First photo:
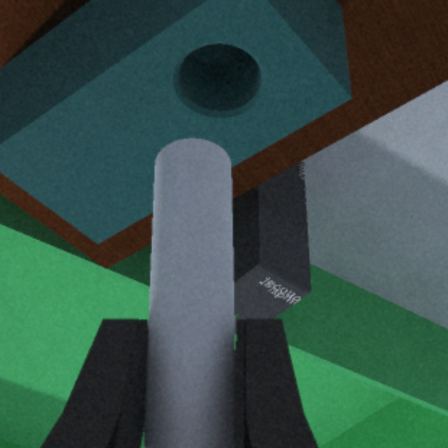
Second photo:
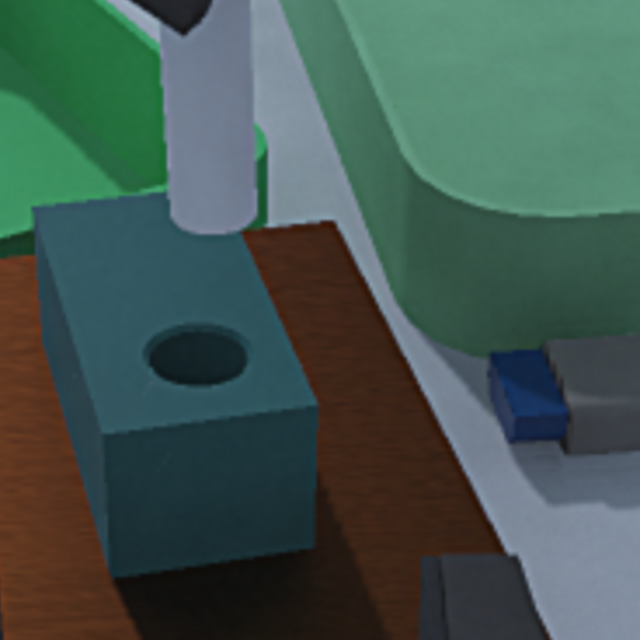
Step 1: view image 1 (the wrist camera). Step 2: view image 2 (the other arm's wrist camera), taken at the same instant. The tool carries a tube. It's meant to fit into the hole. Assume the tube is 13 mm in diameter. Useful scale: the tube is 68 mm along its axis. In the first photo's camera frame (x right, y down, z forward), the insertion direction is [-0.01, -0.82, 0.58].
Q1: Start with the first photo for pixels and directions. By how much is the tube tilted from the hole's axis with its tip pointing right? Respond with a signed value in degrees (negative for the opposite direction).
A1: -1
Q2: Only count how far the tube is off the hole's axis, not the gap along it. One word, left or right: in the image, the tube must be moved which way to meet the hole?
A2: right
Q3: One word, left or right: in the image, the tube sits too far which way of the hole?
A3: left
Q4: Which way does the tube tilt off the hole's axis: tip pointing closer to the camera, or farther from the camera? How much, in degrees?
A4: closer, 1°
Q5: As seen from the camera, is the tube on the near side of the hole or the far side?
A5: near
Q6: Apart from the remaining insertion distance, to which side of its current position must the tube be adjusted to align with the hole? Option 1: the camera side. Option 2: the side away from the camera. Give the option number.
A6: 2
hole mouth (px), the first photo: [219, 81]
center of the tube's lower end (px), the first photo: [193, 166]
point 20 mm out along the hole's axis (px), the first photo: [218, 157]
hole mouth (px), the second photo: [198, 354]
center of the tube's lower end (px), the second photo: [213, 211]
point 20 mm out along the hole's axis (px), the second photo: [196, 242]
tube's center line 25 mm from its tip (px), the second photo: [206, 56]
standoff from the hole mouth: 23.0 mm
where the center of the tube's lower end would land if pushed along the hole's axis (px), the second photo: [215, 341]
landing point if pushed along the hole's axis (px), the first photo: [196, 78]
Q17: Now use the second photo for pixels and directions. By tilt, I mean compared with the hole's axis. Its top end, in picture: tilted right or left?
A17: left
